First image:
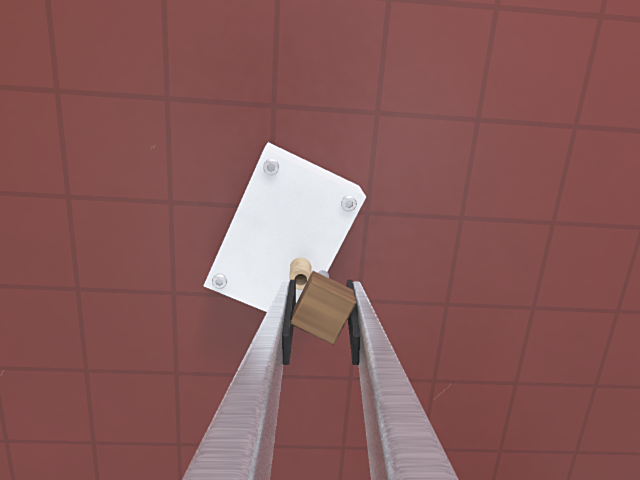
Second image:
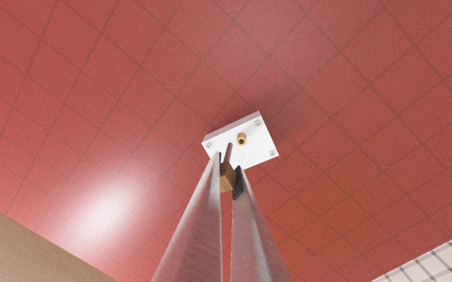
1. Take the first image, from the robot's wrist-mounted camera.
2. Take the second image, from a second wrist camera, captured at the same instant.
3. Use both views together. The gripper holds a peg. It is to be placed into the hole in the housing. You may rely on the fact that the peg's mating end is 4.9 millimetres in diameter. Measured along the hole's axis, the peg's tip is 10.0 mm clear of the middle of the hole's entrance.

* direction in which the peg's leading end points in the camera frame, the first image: [0.00, -0.12, 0.99]
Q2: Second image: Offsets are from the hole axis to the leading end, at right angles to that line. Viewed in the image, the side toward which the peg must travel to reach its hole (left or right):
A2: Right
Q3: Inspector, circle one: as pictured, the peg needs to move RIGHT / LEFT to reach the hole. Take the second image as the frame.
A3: Right
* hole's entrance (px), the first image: [300, 279]
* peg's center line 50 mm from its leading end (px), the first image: [322, 312]
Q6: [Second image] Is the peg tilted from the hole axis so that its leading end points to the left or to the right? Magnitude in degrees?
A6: right, 3.9°
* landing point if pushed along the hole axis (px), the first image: [321, 266]
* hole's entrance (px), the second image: [241, 141]
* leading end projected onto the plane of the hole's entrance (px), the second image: [230, 140]
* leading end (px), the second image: [230, 144]
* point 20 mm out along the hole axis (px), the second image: [241, 150]
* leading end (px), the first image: [322, 276]
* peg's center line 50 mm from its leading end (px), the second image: [220, 184]
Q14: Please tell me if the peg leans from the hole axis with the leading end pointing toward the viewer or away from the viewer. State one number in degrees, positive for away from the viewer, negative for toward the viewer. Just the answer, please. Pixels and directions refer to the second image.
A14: -10.6
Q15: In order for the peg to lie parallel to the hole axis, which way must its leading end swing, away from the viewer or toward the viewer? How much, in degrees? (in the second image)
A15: away, 10.6°
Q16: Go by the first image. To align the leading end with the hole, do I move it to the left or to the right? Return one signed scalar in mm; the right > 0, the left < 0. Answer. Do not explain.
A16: -9
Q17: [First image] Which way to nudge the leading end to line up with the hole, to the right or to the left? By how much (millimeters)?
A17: left, 9 mm
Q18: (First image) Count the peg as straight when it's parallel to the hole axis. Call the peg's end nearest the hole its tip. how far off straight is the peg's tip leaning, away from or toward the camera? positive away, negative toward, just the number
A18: +11.1°
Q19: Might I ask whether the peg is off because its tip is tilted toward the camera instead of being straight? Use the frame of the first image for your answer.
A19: No
